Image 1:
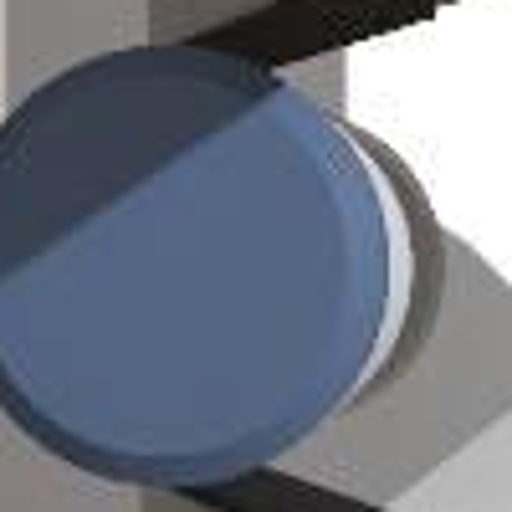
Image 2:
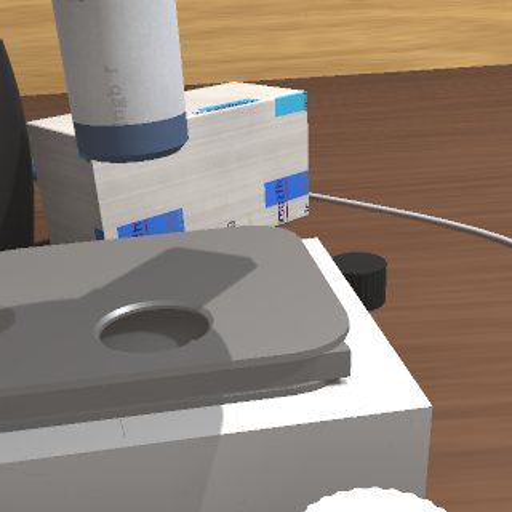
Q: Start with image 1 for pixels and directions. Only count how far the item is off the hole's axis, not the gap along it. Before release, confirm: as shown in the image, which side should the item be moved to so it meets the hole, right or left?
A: Left
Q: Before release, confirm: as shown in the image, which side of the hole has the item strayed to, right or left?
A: Right
